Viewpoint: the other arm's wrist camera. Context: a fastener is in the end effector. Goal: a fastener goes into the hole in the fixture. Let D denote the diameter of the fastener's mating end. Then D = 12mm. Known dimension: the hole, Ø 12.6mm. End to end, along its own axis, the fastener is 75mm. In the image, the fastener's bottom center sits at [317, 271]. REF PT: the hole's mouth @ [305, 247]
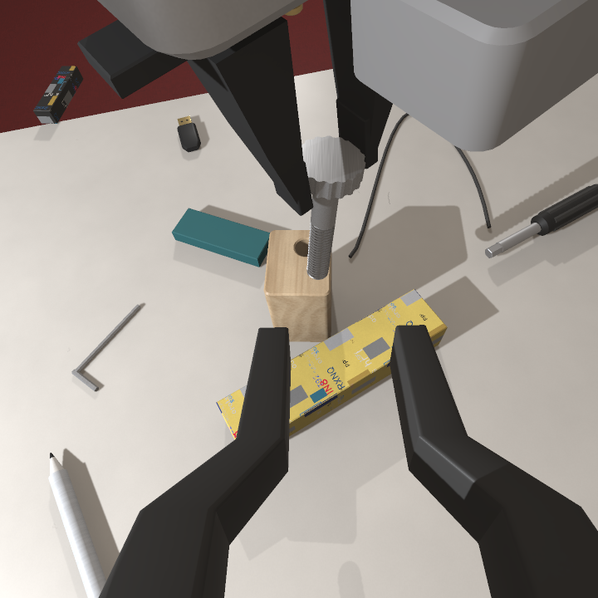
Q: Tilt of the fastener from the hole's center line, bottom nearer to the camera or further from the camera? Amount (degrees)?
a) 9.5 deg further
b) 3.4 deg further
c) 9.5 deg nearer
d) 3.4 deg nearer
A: d

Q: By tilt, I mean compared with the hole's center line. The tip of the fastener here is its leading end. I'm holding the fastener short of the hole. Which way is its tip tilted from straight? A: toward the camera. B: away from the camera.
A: A

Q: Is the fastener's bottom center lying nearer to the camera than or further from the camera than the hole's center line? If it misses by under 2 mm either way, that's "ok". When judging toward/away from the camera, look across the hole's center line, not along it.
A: Nearer

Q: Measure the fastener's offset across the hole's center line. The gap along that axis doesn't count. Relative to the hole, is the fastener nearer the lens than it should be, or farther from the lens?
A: Nearer

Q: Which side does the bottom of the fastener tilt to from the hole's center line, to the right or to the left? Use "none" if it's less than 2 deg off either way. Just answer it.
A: Left

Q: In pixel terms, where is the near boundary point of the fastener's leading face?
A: [318, 280]

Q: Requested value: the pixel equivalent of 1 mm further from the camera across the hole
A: 1.4

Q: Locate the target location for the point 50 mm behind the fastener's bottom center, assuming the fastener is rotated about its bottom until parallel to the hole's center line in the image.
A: [314, 209]

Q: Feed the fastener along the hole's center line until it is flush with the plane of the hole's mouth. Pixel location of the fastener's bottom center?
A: [318, 282]
